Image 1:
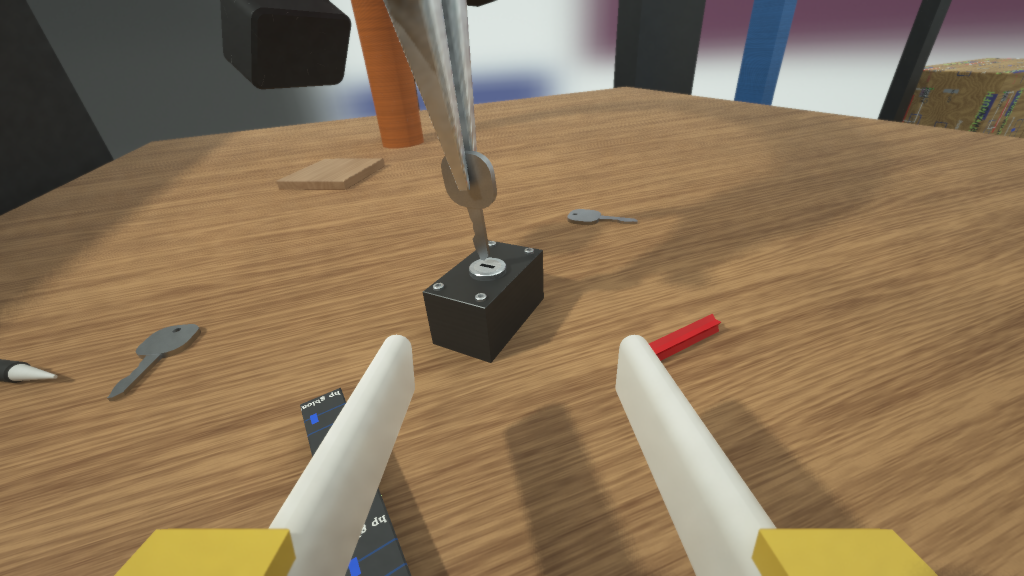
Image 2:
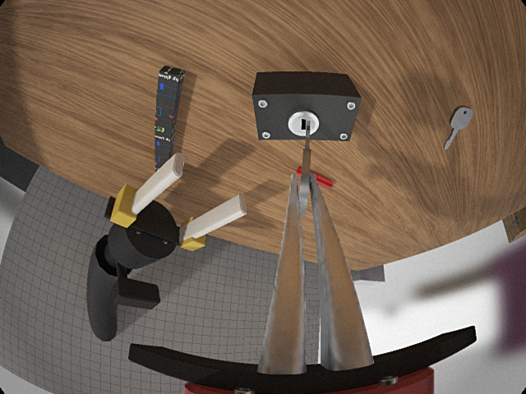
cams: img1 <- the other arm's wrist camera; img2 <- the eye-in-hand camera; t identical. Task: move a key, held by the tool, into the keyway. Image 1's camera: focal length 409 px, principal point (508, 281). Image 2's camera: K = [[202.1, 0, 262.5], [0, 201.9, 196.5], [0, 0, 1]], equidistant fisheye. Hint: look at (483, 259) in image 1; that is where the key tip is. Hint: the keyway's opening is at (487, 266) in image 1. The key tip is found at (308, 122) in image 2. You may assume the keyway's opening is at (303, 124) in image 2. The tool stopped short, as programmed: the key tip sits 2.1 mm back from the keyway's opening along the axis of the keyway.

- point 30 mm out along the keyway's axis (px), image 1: (481, 208)
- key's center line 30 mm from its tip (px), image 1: (473, 204)
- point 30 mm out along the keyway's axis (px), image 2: (308, 163)
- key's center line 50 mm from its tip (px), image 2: (303, 197)
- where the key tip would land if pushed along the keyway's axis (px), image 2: (308, 119)
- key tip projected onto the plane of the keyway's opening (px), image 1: (483, 262)
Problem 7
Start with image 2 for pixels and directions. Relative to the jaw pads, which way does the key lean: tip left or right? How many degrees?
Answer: right, 9°
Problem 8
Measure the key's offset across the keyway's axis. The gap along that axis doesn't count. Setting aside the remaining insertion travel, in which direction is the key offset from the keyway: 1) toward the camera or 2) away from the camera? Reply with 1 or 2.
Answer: 1
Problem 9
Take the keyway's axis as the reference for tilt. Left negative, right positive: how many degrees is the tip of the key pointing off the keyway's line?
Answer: 7°
